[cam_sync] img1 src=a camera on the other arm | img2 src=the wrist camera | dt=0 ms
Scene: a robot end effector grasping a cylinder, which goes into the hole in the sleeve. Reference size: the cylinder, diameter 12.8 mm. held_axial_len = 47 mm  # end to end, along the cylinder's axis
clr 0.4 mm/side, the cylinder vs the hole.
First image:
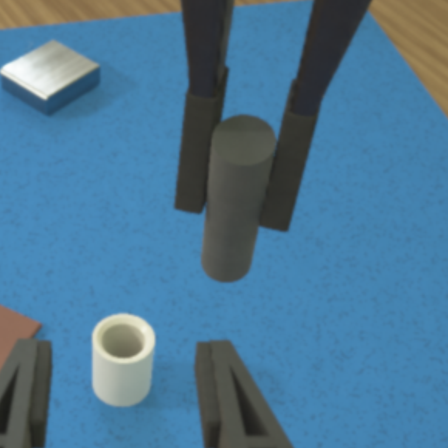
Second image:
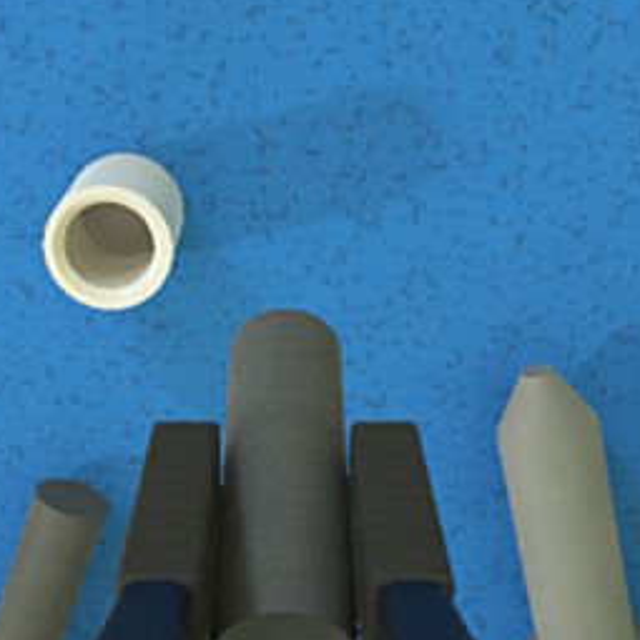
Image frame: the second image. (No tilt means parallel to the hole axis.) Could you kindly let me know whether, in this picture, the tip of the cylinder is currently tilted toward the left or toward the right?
The tip is tilted toward the left.
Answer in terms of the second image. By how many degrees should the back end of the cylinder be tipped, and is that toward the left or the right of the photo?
3°, toward the left.
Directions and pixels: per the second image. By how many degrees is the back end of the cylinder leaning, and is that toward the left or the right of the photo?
3°, toward the right.
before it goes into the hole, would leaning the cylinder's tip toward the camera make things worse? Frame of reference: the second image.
yes
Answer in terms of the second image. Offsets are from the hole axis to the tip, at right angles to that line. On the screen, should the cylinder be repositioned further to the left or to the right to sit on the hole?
It should be repositioned further to the left.
